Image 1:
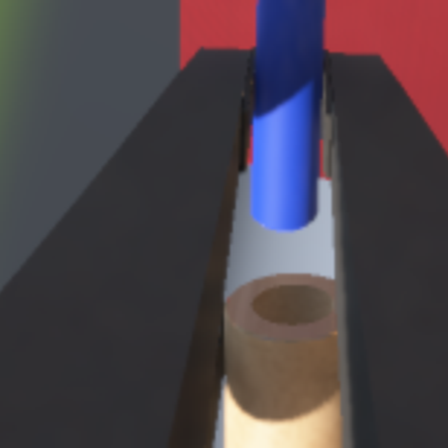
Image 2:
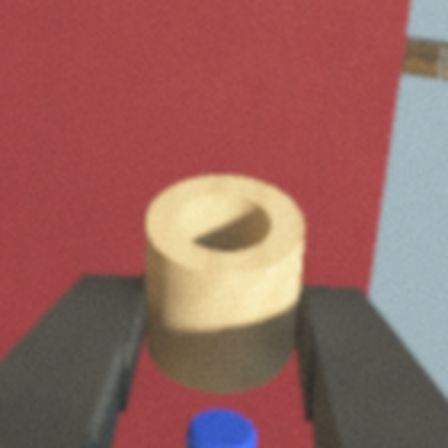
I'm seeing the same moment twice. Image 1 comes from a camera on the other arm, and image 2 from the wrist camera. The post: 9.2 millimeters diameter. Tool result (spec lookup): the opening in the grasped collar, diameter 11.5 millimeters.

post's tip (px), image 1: (284, 214)
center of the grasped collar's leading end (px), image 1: (293, 304)
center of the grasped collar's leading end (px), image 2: (219, 338)
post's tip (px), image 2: (222, 428)
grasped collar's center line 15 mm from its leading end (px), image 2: (224, 243)
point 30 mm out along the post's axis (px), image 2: (245, 221)
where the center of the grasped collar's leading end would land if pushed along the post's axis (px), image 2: (209, 426)
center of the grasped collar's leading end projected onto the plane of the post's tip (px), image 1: (296, 215)

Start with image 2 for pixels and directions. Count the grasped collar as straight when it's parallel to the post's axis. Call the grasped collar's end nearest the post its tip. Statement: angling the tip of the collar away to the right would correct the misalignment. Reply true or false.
false

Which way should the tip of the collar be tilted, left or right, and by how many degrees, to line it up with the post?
Left, 3 degrees

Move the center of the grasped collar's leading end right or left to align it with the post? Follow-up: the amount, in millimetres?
right, 1.6 mm

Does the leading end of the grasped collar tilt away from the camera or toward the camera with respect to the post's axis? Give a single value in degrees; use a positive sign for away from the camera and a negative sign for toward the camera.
9

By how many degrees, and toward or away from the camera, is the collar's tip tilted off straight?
9 degrees, away from the camera.
